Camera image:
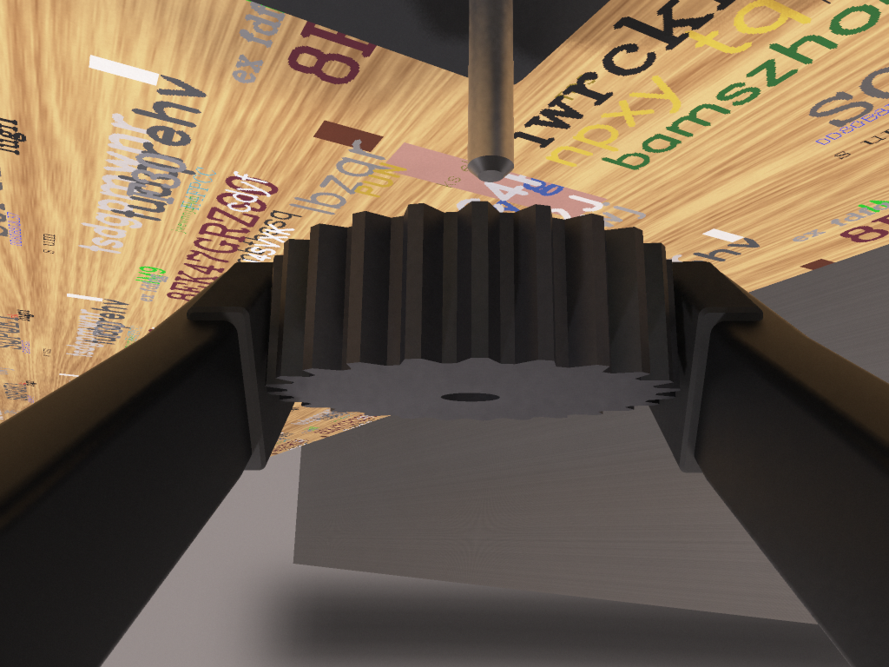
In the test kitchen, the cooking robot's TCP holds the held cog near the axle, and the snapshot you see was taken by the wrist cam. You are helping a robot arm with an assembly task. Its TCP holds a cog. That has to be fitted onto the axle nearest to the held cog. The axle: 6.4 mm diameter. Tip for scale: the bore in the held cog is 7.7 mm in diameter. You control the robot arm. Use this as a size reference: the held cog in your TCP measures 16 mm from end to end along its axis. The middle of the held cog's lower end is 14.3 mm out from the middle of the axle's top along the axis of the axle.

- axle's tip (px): (490, 176)
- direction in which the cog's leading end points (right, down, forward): [0.01, -0.97, 0.23]
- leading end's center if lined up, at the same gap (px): (490, 273)
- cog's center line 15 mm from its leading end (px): (470, 388)
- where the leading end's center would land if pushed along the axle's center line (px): (471, 183)
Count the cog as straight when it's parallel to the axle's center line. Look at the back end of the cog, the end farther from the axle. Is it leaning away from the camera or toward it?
Away
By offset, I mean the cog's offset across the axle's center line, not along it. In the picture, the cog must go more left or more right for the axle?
More right
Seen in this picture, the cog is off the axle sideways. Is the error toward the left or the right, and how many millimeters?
Toward the left, 2.7 mm
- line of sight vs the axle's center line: 62°
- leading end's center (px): (470, 278)
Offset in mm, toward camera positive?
-2.0 mm
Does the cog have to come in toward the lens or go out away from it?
in
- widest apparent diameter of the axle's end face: 26 px
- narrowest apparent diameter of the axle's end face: 12 px
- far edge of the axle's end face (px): (490, 182)
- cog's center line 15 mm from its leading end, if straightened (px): (469, 387)
